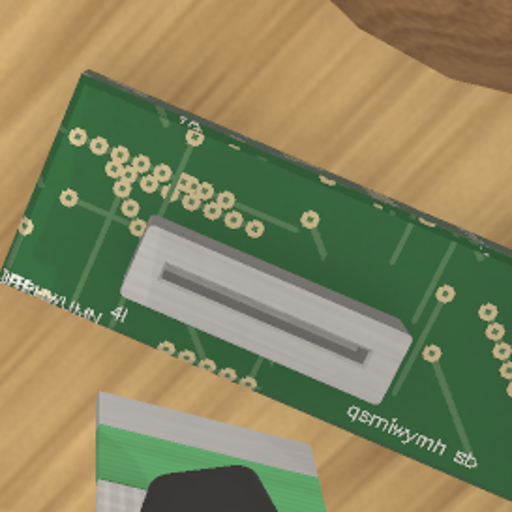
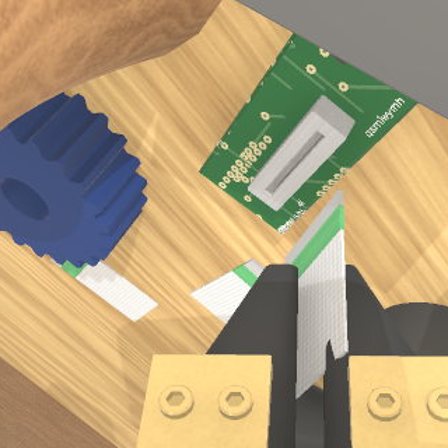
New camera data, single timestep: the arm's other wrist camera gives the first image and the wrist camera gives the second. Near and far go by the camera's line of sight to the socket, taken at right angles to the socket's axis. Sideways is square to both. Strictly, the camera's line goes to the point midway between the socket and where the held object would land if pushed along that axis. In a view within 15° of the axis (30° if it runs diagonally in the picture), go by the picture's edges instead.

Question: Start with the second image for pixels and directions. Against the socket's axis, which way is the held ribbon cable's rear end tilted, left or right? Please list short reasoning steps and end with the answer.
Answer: Tip at (312, 225)
30 mm back along its center line: (311, 354)
If it were straight, that would be at (246, 345)
The difference has a component of 59.6 px right
At about 5.95 px/mm, that's 59.6 / 5.95 = 10.0 mm
Its rear end leans asin(10.0 / 30) = 19° that way, so its tip points left
=> Right

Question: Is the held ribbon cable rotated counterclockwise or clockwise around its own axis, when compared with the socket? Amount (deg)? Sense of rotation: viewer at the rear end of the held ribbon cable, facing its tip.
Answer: Counterclockwise, 3 degrees

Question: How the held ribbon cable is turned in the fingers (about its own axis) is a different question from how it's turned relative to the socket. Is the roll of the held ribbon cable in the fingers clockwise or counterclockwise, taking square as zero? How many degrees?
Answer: Clockwise, 29 degrees

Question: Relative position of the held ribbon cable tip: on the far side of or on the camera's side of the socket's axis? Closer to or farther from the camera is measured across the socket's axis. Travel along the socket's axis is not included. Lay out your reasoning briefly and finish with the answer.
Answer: The second image: tip at (312, 225), socket at (292, 165)
The first image: tip at (205, 421), socket at (265, 315)
Let g be the gap along the axis, d the offset away from the second image's camera, and s the offset to the right in the second image
s ≈ 9.2 mm
In the second image it looks 7.5 mm out along the axis: 0.73 g + 0.69 d - 0.03 s = 7.5
In the first image it looks -7.7 mm across the axis (right is positive): -0.88 d - 0.47 s = -7.7
Solving: g = 7.0 mm, d = 3.8 mm
=> Far side

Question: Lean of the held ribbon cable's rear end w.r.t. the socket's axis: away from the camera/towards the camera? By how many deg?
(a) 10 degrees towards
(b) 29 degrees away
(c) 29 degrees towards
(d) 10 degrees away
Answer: a

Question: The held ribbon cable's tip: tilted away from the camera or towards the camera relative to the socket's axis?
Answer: Away
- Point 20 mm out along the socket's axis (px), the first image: (285, 396)
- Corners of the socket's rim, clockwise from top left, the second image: (317, 131), (323, 137), (271, 195), (265, 190)
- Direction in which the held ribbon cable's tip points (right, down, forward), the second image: [0.02, -0.79, 0.61]
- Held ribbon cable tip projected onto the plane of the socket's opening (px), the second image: (325, 201)
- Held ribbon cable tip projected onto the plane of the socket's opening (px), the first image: (203, 391)

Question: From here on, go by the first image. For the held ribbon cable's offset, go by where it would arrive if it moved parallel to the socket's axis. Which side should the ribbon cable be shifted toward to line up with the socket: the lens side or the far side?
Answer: the lens side

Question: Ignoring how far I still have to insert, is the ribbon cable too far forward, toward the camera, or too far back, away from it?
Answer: It's too far back.
